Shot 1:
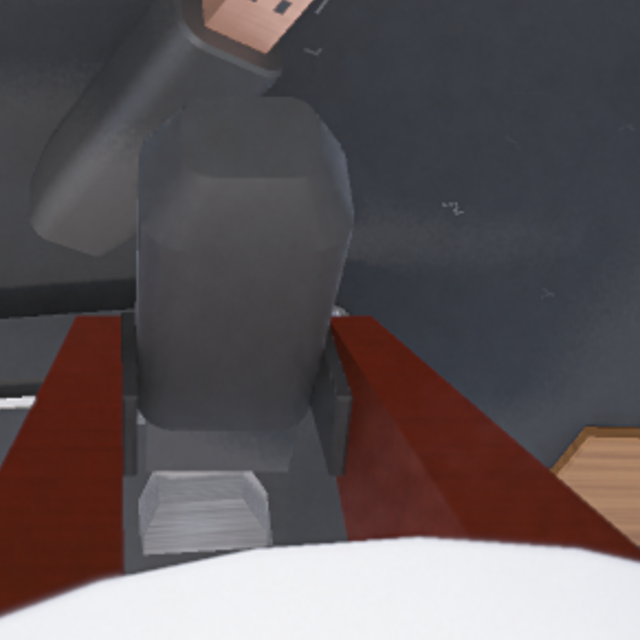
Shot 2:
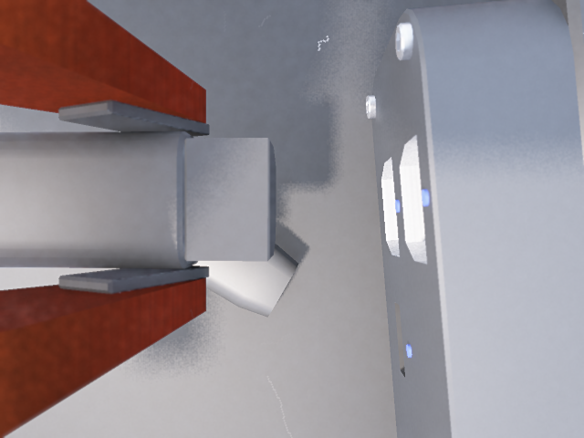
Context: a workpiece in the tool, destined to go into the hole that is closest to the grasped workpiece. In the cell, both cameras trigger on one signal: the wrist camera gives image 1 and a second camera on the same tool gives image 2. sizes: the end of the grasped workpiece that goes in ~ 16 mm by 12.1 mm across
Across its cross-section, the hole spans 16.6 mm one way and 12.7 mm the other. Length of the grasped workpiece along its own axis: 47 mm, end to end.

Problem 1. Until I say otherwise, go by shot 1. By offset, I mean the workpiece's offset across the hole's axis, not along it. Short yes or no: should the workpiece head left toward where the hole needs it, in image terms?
Yes
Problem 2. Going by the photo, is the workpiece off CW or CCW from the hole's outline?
It's off 2° CW.
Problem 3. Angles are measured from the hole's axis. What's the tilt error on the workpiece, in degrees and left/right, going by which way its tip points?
4° left
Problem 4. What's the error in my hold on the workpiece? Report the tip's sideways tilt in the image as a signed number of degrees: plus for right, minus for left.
-4°
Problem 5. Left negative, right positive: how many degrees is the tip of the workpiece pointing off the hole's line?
-4°
